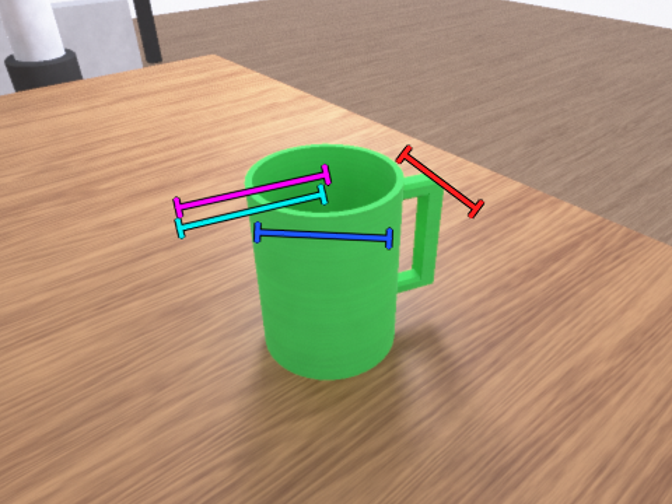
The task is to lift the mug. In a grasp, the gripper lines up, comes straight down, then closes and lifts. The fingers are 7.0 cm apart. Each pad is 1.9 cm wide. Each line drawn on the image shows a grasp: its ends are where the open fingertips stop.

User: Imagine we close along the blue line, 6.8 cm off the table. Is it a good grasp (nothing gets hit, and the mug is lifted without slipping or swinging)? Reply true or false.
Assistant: false
